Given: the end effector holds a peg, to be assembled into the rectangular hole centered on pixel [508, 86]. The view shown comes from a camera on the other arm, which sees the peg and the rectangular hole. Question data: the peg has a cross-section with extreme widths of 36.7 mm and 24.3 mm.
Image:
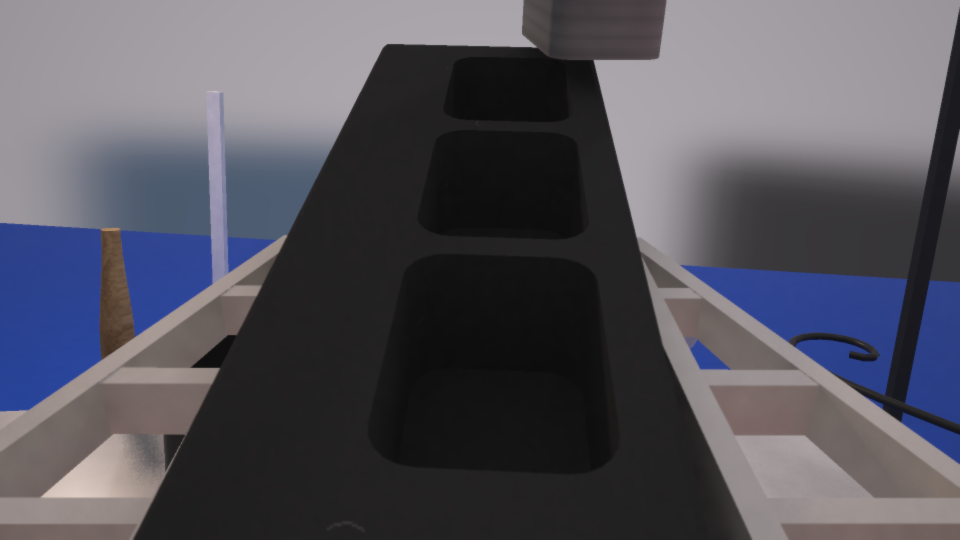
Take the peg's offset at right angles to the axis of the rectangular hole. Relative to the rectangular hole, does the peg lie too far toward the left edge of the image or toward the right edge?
It lies too far toward the right edge.
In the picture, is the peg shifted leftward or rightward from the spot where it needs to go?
It's shifted rightward.
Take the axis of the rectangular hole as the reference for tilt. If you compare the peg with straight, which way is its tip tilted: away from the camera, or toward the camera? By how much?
Toward the camera, 8 degrees
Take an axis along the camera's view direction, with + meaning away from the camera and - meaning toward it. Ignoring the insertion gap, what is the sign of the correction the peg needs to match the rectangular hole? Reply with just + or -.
-
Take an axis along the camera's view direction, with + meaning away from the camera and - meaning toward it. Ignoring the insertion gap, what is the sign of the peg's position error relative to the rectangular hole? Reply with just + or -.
+
